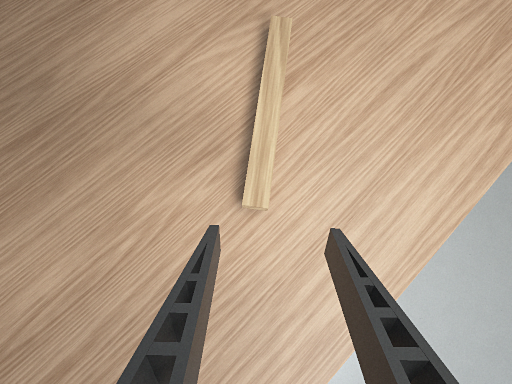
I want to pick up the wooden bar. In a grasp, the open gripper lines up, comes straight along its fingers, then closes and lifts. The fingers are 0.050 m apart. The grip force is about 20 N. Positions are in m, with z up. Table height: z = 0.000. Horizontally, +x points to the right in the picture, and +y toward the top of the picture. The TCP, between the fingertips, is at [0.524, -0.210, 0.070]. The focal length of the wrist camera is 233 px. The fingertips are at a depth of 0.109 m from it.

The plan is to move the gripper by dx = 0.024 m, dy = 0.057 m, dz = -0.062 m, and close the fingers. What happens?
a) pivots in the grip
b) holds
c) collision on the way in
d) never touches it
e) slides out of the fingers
c

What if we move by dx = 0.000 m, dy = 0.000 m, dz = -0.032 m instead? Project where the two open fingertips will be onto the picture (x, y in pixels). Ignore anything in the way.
[227, 241] and [310, 243]

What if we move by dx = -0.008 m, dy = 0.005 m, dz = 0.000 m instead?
[203, 228] and [309, 231]

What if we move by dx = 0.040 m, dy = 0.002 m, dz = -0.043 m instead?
[291, 239] and [367, 241]

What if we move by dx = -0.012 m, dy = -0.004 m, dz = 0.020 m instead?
[180, 246] and [313, 249]

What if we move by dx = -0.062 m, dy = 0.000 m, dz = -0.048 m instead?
[136, 242] and [211, 244]

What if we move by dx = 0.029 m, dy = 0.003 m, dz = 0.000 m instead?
[281, 231] and [386, 233]

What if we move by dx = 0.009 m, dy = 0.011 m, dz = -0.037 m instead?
[243, 224] and [322, 226]
